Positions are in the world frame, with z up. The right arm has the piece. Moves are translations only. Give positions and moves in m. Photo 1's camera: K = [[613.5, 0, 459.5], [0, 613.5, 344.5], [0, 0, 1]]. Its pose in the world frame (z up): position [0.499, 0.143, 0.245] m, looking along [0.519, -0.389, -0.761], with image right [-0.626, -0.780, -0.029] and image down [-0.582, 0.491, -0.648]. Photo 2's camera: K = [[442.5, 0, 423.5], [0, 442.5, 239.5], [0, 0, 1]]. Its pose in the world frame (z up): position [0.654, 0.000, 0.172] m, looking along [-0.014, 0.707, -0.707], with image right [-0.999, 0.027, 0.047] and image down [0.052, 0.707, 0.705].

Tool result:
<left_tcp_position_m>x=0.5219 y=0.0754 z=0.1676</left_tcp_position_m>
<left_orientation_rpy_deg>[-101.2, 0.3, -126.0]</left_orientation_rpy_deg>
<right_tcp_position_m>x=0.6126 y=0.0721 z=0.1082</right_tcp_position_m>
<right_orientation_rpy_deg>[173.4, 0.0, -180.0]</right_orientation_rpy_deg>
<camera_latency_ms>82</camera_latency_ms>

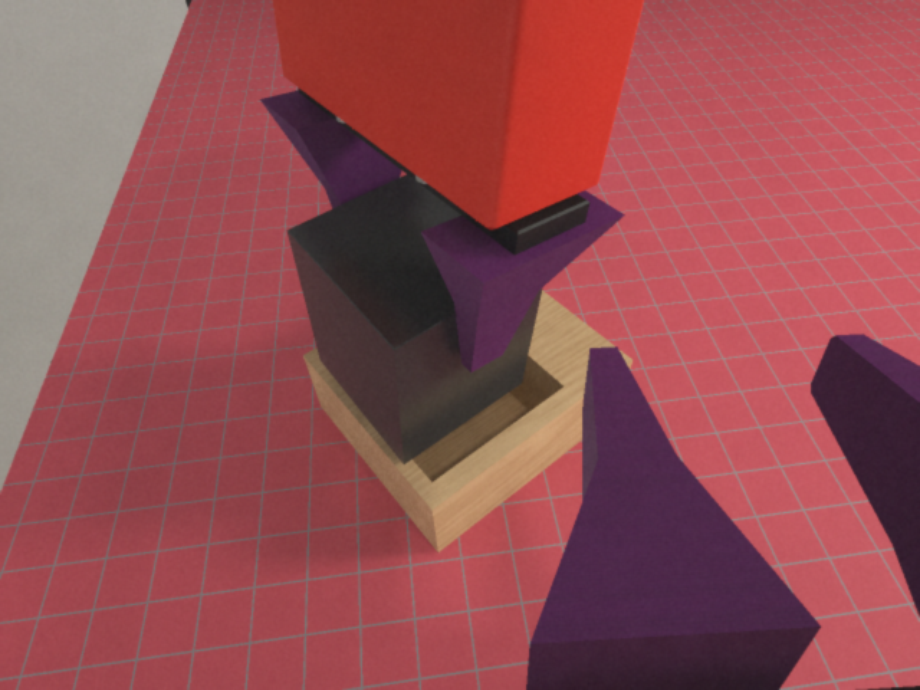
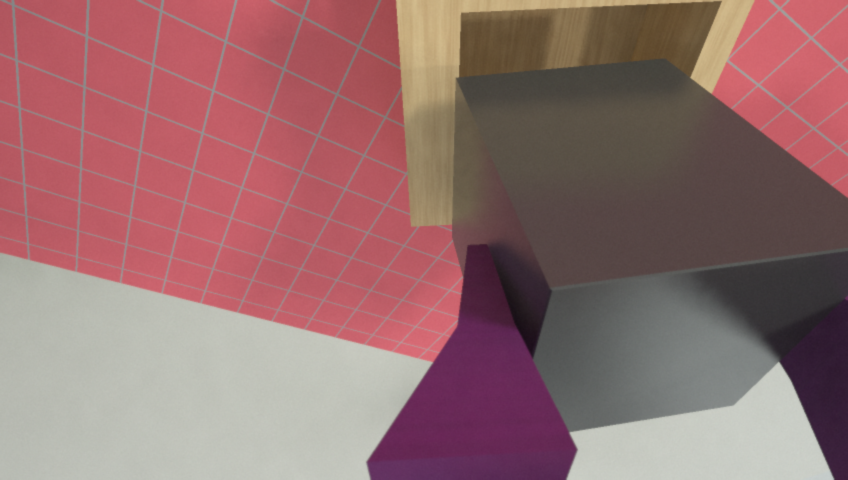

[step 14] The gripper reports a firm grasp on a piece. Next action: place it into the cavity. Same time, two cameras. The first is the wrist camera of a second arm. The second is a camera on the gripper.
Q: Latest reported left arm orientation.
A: [-101.2, 0.3, -126.0]
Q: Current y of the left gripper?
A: 0.0754
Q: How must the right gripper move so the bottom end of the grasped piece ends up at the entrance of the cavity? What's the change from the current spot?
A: x=-0.0057 y=-0.0079 z=-0.0045
